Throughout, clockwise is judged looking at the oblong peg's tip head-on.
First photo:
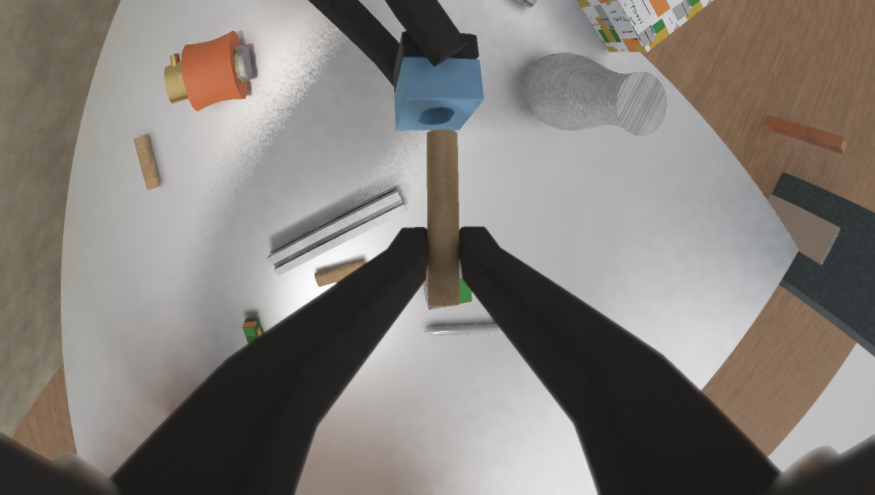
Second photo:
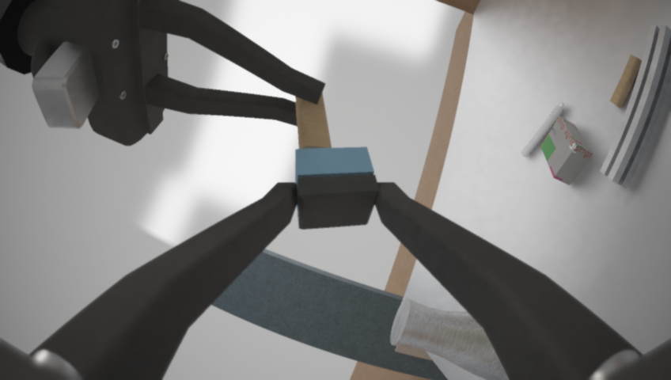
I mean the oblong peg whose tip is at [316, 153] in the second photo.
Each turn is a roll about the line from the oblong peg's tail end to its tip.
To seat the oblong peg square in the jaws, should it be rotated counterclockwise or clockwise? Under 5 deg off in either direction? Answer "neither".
neither
